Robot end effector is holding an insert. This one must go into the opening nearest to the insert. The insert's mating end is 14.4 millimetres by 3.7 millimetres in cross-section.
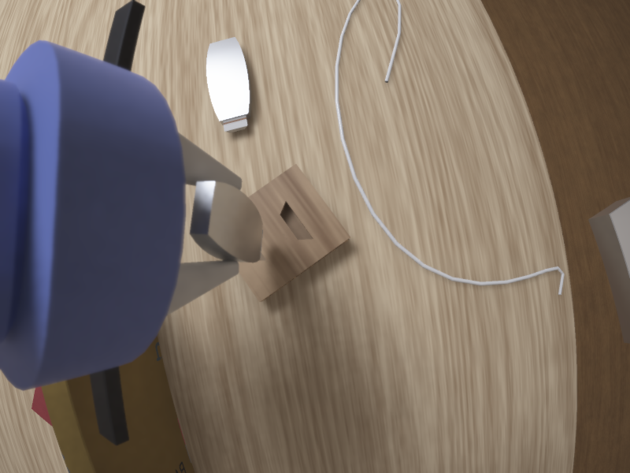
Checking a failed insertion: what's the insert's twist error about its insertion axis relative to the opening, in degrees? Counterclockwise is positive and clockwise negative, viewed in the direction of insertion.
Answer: -39°
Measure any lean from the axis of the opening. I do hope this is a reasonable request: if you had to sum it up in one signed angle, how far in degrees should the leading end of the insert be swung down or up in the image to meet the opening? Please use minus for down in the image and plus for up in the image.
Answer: +4°
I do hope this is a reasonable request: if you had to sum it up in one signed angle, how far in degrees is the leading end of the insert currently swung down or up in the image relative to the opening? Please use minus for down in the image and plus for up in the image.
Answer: -4°
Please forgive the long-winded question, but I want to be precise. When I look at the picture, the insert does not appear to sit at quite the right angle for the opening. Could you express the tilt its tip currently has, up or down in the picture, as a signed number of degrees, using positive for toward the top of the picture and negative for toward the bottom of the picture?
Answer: -4°
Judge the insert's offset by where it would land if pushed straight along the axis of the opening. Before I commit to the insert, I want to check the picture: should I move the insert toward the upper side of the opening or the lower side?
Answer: Move it toward the lower side in the picture.
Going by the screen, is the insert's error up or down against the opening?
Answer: The error is up on the screen.
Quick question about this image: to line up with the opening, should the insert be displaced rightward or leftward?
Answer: It should be displaced leftward.
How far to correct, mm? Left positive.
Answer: 3.3 mm
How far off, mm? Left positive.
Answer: -3.3 mm
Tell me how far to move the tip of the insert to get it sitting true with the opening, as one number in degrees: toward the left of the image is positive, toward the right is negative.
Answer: 5°
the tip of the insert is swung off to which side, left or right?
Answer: right
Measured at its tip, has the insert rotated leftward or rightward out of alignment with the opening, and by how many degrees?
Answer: Rightward, 5°
